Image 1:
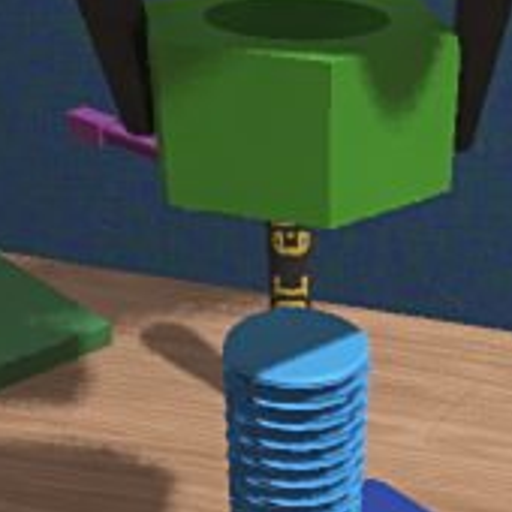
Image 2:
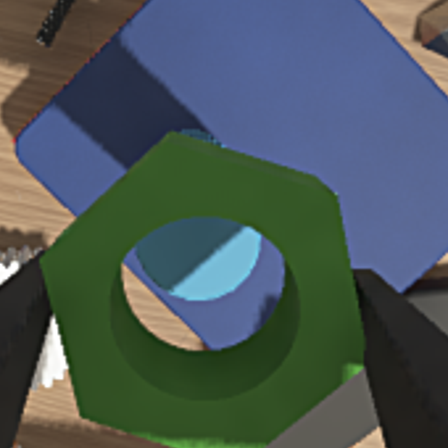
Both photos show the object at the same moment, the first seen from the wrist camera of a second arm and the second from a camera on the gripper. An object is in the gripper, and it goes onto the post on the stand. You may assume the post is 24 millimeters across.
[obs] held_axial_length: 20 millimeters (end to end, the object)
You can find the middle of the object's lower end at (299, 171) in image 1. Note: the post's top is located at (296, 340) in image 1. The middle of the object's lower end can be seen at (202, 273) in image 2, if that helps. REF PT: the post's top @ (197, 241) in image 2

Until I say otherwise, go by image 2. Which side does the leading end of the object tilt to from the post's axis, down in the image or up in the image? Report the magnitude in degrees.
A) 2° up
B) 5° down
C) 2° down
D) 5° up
C
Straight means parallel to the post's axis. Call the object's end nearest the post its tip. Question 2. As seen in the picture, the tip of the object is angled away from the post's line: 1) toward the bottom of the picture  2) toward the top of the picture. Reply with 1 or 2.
1
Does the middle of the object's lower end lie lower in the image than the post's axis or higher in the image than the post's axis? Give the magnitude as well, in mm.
Higher, 1.5 mm
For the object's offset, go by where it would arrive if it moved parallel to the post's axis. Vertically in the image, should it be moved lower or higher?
Lower
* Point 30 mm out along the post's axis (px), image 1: (298, 152)
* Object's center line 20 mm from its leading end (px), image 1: (297, 19)
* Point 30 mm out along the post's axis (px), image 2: (202, 289)
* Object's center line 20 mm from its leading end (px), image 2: (203, 310)
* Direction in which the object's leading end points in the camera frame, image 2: [0.07, -0.20, 0.98]
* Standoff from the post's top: 26.7 mm
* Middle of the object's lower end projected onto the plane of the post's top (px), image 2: (198, 233)
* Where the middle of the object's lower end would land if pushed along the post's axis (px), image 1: (298, 336)
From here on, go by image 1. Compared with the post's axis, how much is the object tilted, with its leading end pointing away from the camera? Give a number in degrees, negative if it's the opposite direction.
-2
